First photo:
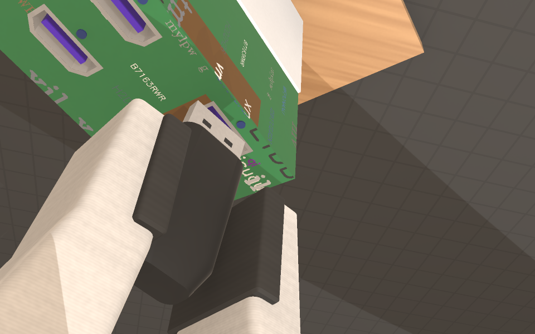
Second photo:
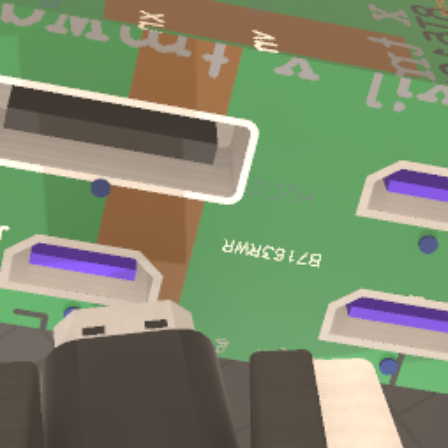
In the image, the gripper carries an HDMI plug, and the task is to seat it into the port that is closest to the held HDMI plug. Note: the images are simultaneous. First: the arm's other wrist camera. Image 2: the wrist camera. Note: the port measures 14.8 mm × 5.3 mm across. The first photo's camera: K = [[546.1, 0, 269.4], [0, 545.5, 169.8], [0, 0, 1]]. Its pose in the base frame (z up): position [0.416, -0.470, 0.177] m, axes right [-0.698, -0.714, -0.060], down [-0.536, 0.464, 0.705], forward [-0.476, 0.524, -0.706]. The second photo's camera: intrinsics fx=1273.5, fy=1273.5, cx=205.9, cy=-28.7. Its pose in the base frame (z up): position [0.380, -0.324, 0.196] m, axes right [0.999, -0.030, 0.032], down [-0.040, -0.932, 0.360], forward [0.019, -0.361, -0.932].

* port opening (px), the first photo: (221, 132)
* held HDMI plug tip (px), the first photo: (215, 126)
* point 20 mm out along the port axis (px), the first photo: (209, 197)
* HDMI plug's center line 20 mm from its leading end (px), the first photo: (190, 189)
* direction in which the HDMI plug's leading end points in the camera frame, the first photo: [0.16, -0.66, 0.73]
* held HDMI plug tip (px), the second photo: (122, 322)
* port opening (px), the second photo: (82, 271)
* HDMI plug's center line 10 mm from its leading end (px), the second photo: (130, 382)
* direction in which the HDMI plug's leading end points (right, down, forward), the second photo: [-0.14, -0.31, 0.94]
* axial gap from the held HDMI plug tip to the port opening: 4.1 mm
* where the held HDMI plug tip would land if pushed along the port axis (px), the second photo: (124, 298)
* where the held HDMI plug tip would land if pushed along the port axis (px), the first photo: (217, 113)

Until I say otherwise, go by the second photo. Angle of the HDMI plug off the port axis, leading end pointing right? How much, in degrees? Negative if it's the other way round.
-6

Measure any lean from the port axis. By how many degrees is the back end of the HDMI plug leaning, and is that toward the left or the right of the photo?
6°, toward the right.

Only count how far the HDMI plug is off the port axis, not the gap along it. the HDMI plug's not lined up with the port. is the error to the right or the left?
to the right

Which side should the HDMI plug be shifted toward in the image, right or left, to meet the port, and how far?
Left, 4.5 mm

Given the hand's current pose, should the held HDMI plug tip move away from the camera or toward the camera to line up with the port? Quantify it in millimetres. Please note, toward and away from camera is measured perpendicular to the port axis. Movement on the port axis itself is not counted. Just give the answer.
3.0 mm toward

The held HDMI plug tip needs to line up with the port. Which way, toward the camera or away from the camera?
toward

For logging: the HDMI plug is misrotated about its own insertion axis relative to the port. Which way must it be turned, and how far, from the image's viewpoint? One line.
clockwise 14 degrees

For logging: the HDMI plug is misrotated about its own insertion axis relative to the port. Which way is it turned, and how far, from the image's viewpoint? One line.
counterclockwise 14 degrees

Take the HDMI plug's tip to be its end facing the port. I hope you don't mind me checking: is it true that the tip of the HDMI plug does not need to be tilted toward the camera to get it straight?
No

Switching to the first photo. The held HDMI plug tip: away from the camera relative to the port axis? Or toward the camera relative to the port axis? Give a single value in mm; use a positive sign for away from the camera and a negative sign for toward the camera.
-5.2
